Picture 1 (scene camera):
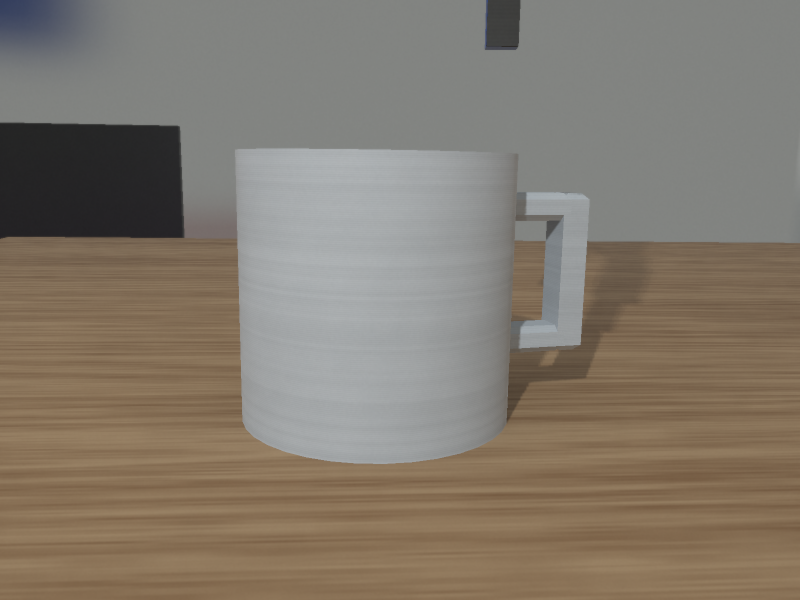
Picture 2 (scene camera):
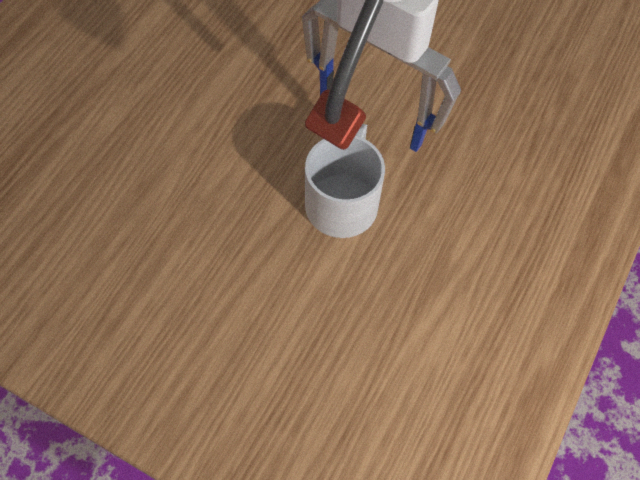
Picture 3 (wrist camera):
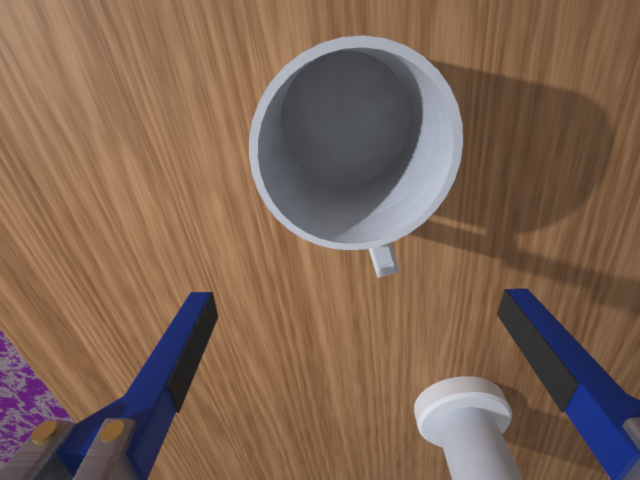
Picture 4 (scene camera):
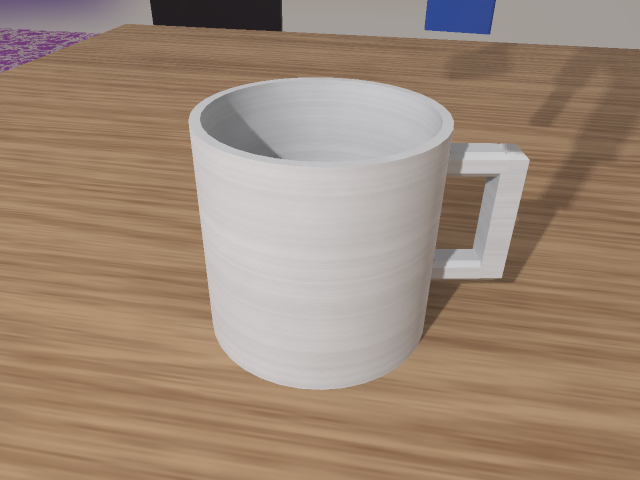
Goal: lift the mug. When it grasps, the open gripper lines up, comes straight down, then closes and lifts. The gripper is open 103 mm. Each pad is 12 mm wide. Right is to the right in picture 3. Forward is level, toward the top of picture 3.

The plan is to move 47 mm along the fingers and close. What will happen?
It slips out as the fingers close.
